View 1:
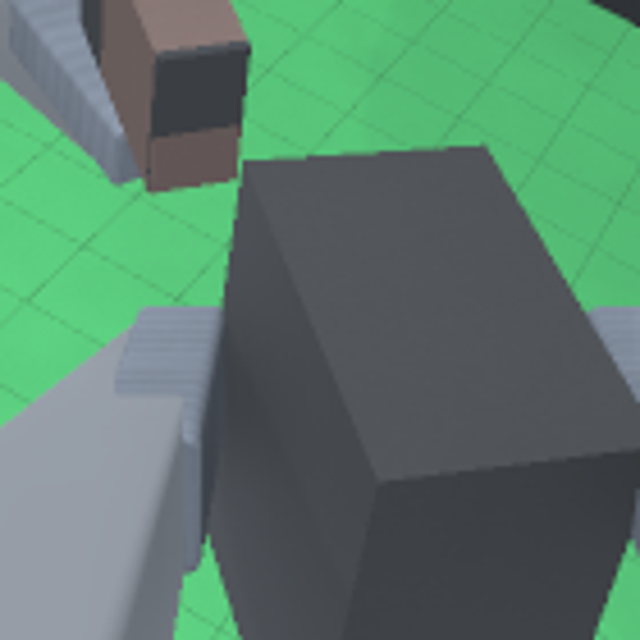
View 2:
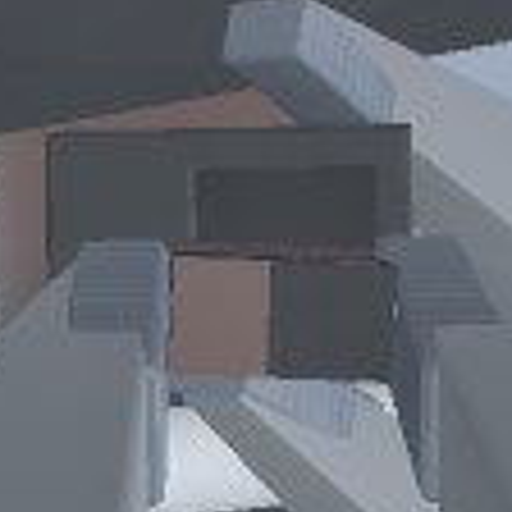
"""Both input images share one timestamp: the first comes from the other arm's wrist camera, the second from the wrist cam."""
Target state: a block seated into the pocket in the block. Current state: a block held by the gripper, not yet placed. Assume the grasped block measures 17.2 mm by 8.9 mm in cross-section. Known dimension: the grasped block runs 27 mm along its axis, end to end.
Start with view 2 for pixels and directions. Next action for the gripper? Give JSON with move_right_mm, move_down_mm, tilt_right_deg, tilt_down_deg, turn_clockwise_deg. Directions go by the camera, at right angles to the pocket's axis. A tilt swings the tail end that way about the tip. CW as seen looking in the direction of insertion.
{"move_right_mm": 0.2, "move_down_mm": -7.7, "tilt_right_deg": -6, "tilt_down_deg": -4, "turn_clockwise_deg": -4}
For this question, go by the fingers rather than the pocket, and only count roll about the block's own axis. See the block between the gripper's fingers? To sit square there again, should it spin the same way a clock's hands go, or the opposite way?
It should spin the opposite way to a clock's hands, by 4°.
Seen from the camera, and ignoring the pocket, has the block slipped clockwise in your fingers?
Yes
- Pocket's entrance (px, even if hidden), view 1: (350, 272)
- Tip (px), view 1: (199, 123)
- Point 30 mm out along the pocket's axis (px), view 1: (259, 74)
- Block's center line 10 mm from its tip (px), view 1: (169, 55)
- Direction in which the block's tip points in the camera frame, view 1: [0.33, 0.68, -0.65]
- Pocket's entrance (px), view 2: (282, 216)
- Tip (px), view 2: (267, 293)
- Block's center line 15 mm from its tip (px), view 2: (274, 306)
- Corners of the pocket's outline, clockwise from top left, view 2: (188, 164), (376, 160), (378, 270), (189, 272)
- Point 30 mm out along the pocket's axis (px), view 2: (265, 205)
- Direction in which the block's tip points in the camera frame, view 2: [0.01, 0.02, 1.00]
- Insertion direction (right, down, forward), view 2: [0.10, 0.08, 0.99]
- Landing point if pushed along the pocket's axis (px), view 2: (280, 291)
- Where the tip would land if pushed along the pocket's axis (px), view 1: (263, 283)
